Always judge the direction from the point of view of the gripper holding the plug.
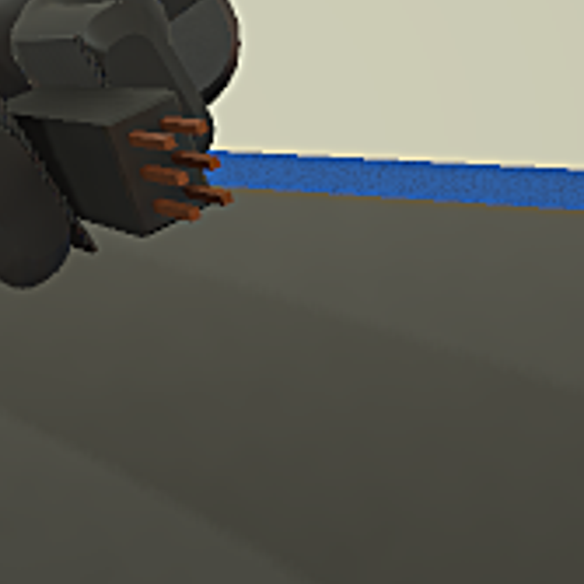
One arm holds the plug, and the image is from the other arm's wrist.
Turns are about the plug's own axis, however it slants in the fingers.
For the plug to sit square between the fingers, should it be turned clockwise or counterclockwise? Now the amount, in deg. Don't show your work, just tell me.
clockwise, 12°
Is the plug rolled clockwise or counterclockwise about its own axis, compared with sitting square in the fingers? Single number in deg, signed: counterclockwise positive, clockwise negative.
12
